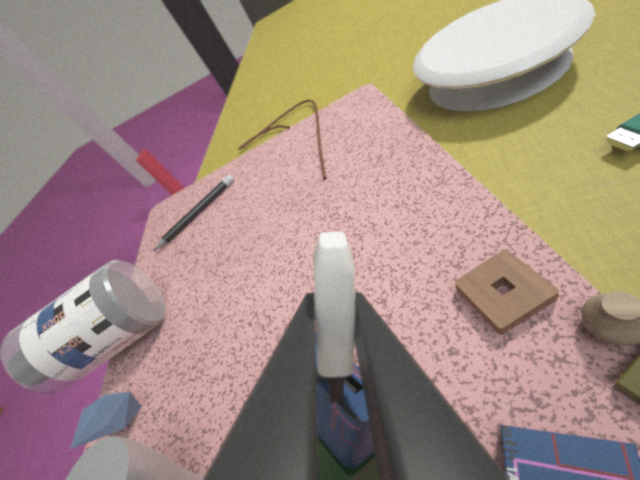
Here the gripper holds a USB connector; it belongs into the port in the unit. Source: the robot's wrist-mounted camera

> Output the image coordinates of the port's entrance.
[347, 378]
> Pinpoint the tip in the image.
[335, 386]
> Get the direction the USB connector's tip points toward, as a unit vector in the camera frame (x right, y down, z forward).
[0.03, 0.90, 0.43]
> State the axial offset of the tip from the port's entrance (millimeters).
0.9 mm
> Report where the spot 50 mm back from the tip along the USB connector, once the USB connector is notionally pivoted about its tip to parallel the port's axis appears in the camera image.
[358, 244]
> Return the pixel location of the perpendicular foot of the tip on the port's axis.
[347, 376]
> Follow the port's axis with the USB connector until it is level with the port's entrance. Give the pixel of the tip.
[334, 388]
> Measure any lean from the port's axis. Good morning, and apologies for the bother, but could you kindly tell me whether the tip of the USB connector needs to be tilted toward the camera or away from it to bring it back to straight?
Toward
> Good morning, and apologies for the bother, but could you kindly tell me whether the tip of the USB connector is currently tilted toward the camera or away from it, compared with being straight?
Away
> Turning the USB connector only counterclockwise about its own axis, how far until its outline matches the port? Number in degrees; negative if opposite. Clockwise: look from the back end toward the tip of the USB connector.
38
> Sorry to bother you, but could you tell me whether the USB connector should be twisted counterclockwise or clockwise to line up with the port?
Counterclockwise
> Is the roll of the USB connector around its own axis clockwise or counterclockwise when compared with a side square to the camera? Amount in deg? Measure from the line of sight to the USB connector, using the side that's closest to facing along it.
Counterclockwise, 3°
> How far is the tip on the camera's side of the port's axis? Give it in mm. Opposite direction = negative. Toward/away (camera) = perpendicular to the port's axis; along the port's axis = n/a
5.4
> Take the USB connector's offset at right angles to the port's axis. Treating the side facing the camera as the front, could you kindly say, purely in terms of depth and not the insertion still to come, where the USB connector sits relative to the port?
In front of it
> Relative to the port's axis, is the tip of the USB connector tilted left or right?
Right
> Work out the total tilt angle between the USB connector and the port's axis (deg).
9°
